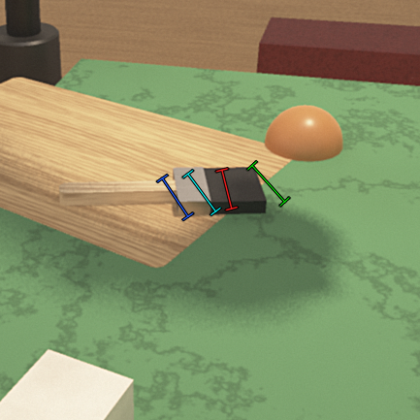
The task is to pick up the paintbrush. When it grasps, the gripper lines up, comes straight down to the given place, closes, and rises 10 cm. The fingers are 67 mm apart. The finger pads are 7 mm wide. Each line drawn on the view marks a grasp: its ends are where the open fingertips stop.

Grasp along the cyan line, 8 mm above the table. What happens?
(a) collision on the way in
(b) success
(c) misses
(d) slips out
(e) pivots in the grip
a
